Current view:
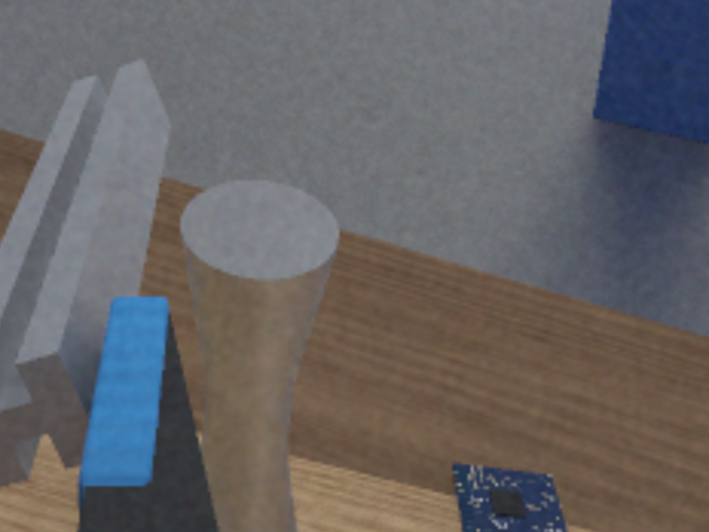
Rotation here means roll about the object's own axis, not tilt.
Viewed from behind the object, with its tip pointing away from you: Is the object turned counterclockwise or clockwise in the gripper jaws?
Counterclockwise
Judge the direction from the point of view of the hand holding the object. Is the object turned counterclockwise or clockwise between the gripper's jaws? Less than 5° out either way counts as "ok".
Counterclockwise
